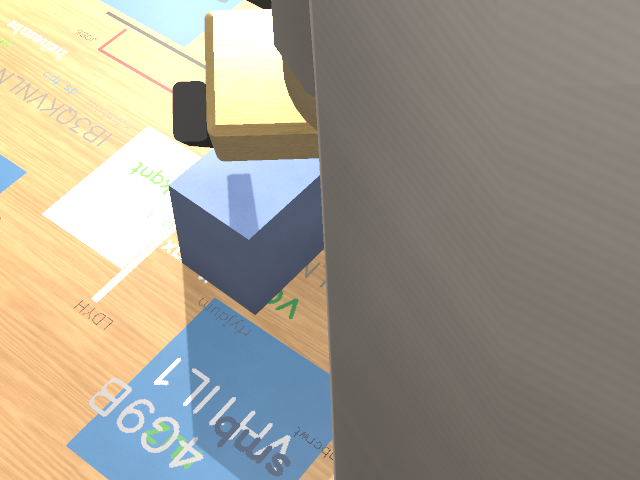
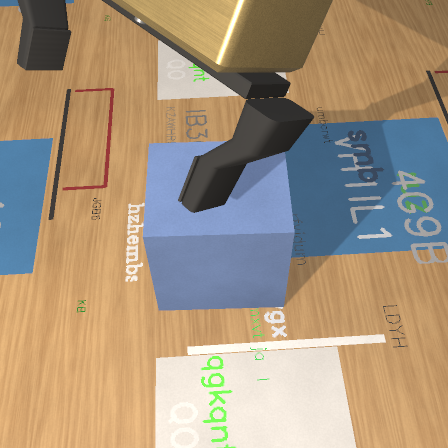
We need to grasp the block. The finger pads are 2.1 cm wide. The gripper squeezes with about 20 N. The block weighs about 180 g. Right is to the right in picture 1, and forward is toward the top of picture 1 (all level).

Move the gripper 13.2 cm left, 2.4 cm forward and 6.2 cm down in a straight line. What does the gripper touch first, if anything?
The block
